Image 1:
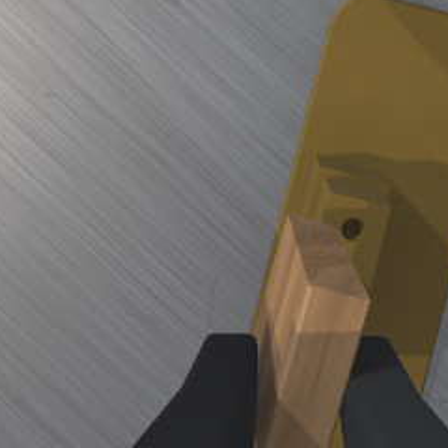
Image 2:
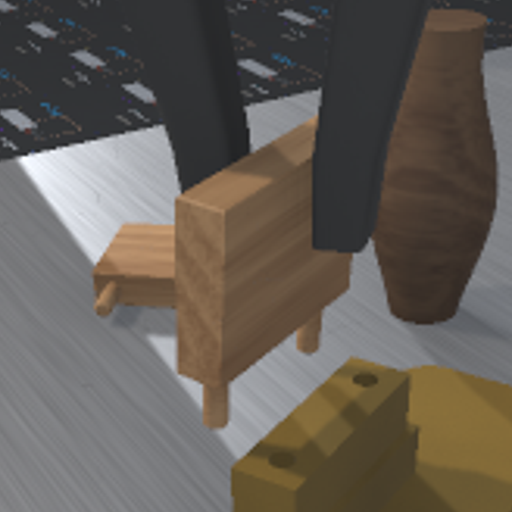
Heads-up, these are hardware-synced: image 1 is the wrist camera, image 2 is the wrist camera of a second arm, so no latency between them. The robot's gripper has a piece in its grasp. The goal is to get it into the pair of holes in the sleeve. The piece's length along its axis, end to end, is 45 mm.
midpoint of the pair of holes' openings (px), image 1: (334, 301)
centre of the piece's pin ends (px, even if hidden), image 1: (275, 299)
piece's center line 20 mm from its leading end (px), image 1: (283, 348)
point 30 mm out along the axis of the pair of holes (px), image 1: (350, 376)
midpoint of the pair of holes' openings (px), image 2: (325, 418)
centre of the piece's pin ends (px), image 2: (263, 385)
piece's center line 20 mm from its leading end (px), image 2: (269, 293)
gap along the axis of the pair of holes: 4 mm
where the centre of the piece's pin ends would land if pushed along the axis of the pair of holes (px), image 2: (263, 402)
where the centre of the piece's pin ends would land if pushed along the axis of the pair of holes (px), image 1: (274, 291)

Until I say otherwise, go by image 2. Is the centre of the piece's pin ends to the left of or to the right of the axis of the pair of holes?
left

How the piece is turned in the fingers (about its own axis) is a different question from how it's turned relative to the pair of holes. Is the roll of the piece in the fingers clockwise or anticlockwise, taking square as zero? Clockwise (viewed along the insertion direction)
clockwise

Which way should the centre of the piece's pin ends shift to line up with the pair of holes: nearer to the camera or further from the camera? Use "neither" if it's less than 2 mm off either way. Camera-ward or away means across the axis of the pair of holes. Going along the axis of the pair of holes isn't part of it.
nearer

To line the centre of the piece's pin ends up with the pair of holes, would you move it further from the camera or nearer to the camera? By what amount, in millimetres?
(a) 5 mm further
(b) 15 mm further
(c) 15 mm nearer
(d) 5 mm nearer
d

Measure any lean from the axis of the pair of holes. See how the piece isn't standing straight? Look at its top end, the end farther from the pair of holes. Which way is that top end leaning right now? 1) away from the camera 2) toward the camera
2

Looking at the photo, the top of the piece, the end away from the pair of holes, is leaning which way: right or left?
right

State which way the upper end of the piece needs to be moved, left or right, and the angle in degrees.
Left, 4 degrees

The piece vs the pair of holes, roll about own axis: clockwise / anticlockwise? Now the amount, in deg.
1 degree clockwise

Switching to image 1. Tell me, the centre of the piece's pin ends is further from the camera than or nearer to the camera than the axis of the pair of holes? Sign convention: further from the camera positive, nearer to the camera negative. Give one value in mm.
-4

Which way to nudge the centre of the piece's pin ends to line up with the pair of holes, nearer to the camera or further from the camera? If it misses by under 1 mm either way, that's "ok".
further
